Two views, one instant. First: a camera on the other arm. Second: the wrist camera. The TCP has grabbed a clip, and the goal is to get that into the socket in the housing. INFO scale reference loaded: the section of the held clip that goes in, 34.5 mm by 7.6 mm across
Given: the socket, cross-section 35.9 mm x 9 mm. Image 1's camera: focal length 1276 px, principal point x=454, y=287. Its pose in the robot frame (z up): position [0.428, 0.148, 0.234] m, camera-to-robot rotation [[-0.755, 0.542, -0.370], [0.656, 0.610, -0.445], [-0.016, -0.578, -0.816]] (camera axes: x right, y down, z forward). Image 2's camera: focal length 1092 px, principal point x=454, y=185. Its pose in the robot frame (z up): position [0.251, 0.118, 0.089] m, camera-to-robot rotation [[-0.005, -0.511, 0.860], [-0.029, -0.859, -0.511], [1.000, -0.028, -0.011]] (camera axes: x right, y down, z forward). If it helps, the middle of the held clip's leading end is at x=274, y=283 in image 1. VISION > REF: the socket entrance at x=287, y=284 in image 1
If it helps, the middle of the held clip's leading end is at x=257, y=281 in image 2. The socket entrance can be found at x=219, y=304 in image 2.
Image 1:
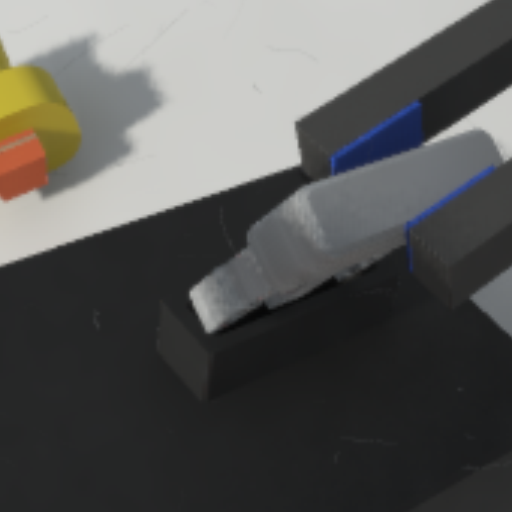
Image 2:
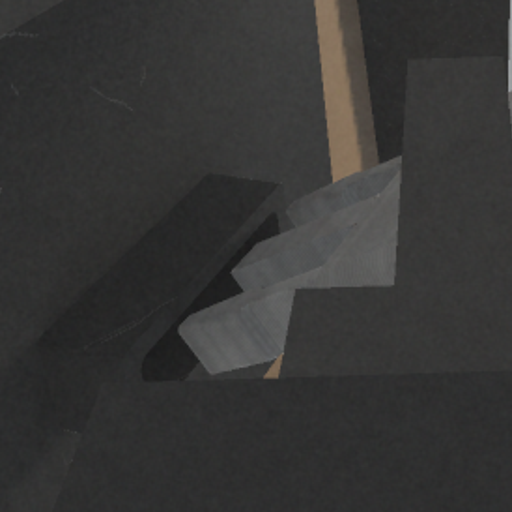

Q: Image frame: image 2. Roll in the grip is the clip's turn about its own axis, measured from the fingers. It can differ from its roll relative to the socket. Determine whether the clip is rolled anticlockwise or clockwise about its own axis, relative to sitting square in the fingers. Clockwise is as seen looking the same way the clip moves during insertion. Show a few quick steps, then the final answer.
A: Across its leading end, its midline runs from x=241, y=258 to x=273, y=302
Square in the fingers, that would run from x=241, y=258 to x=272, y=303
So it's rolled about 2° anticlockwise
Final answer: anticlockwise
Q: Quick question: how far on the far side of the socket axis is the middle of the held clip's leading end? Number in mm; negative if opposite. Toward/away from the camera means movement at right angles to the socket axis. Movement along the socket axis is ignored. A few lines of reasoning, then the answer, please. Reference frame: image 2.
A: Image 2: leading end at x=257, y=281, socket at x=219, y=304
Image 1: leading end at x=274, y=283, socket at x=287, y=284
Let g be the gap along the axis, d the offset away from image 2's camera, and s the offset downward in image 2
s ≈ -4.0 mm
In image 2 it looks 4.2 mm out along the axis: 0.89 g + 0.46 d + 0.01 s = 4.2
In image 1 it looks -2.2 mm across the axis (right is positive): -1.0 d - 0.07 s = -2.2
Solving: g = 3.5 mm, d = 2.5 mm
Final answer: 2.5
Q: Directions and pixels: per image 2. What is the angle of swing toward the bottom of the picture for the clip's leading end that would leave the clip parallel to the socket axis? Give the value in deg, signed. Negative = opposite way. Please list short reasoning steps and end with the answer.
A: Leading end at x=257, y=281
20 mm back along its center line: x=365, y=240
If it were straight, that would be at x=395, y=306
The difference has a component of 57.4 px toward the top of the picture
At about 7.91 px/mm, that's 57.4 / 7.91 = 7.3 mm
Its rear end leans asin(7.3 / 20) = 21° that way, so its leading end points toward the bottom of the picture
Final answer: -21
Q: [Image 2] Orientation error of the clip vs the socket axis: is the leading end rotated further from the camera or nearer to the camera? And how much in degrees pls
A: 24° further
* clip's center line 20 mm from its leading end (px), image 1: x=334, y=241
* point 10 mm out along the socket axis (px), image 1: x=295, y=240
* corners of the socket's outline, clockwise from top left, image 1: x=183, y=303, x=351, y=237, x=382, y=267, x=214, y=337
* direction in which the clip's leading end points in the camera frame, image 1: [-0.57, 0.32, 0.75]
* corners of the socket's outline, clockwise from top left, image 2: x=276, y=207, x=283, y=258, x=152, y=420, x=138, y=362
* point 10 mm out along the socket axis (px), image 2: x=287, y=317
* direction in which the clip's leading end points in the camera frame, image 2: [-0.78, 0.30, 0.56]
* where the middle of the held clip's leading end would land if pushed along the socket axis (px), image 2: x=234, y=276
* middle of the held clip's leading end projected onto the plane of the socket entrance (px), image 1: x=271, y=298
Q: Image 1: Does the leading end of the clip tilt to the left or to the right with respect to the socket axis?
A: left
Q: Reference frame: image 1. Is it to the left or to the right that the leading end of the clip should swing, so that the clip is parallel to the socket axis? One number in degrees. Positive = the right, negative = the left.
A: 24
